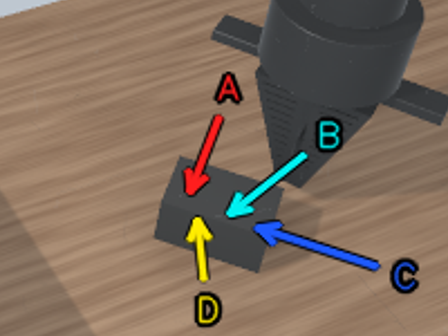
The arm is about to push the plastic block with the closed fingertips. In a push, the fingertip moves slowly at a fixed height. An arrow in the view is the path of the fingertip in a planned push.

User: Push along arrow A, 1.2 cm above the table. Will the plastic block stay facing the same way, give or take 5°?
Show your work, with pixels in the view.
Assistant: The push goes from (218, 118) to (190, 191).
In the view, it goes mostly down.
The center of mass is at (218, 213).
The push's line passes left of the center of mass.
Pushing down, left of the center of mass, turns it counterclockwise.
Answer: No
